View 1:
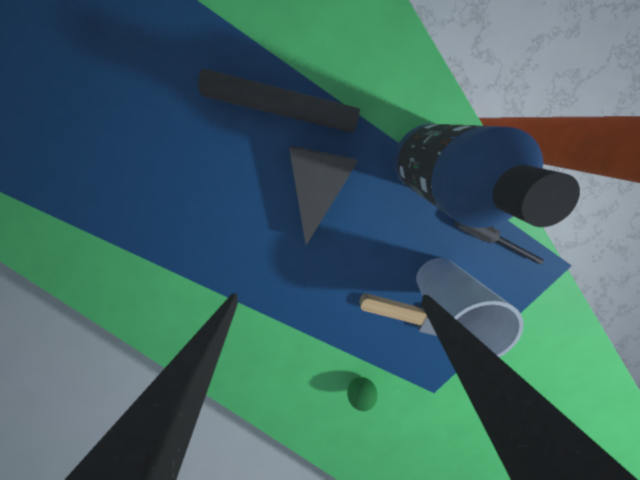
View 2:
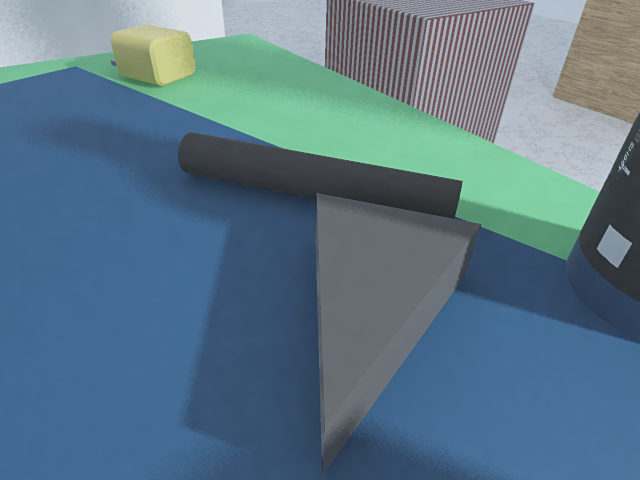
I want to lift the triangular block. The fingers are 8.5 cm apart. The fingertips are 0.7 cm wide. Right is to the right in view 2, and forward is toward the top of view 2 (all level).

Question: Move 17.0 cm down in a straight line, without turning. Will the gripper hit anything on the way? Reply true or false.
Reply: false
